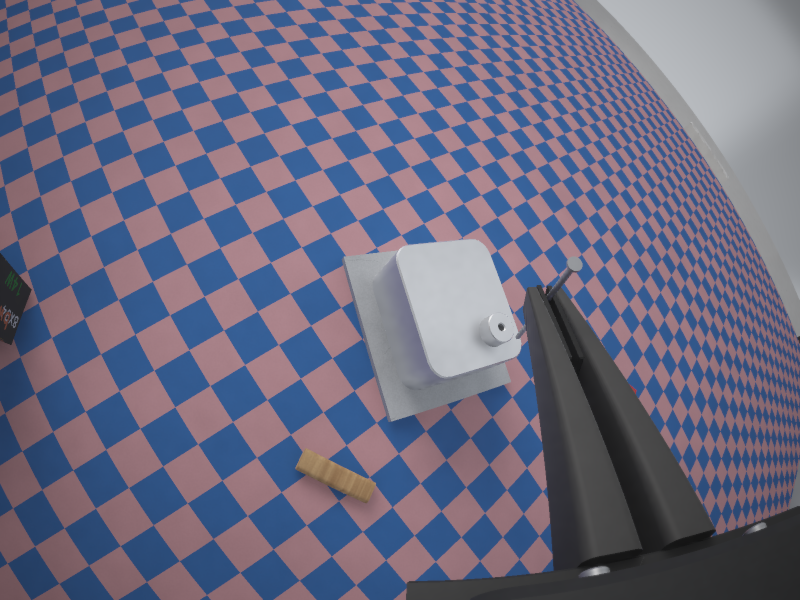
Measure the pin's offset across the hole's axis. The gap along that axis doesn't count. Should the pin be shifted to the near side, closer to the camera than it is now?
No
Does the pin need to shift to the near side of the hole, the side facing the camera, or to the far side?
far
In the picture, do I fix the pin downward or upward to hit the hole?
Fix it upward in the picture.
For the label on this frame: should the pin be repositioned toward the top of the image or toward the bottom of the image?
Top
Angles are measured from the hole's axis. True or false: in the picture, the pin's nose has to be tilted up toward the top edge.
True
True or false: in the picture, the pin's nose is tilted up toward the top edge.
False
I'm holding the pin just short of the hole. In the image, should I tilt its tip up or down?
Up
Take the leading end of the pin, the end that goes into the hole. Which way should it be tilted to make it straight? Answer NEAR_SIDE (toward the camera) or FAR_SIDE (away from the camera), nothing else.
NEAR_SIDE
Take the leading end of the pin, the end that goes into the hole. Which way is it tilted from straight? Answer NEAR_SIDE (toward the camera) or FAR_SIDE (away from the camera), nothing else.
FAR_SIDE
